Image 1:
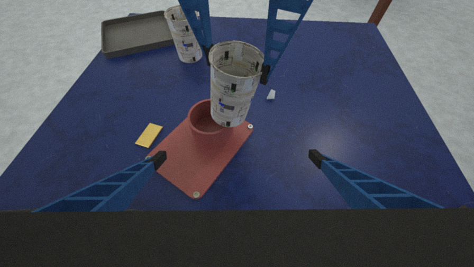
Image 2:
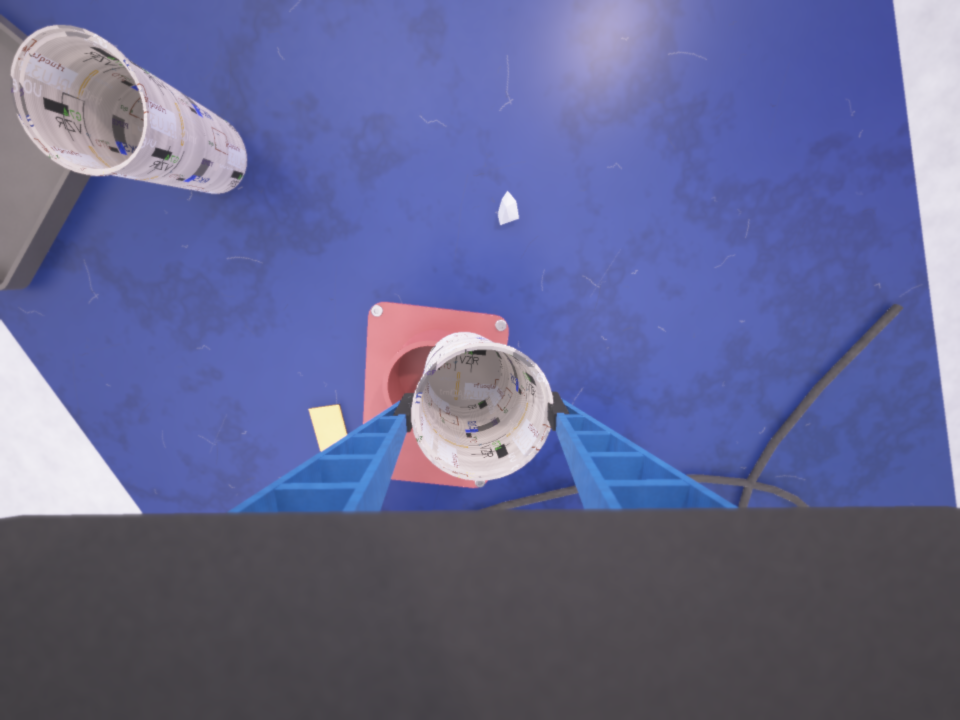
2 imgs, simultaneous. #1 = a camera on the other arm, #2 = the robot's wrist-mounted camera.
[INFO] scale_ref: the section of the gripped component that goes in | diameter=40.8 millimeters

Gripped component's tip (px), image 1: (228, 112)
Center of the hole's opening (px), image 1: (210, 115)
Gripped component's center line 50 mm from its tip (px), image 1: (234, 78)
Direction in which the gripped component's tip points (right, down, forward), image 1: [-0.15, 0.55, 0.82]
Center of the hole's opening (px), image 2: (431, 388)
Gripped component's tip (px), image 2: (464, 370)
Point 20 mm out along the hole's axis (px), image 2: (426, 401)
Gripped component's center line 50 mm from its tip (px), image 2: (475, 396)
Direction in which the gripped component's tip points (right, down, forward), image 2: [-0.14, -0.18, 0.97]
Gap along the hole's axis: 3.2 mm
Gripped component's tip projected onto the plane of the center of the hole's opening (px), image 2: (464, 368)
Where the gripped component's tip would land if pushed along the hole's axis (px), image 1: (228, 114)
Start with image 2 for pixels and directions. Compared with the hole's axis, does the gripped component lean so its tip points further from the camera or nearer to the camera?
Further
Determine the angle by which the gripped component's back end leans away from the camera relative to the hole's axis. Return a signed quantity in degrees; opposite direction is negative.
-6
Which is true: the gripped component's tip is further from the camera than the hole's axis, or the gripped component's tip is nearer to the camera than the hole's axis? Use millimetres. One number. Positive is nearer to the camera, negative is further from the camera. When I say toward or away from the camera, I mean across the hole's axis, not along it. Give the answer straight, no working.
15.5
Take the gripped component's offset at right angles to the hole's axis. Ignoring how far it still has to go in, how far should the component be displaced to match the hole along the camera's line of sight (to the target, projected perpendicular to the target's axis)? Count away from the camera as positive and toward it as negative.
+15.5 mm
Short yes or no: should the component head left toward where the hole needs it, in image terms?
Yes
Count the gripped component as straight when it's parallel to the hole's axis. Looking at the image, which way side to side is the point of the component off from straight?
Left
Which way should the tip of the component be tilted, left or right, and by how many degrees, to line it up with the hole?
Right, 6 degrees
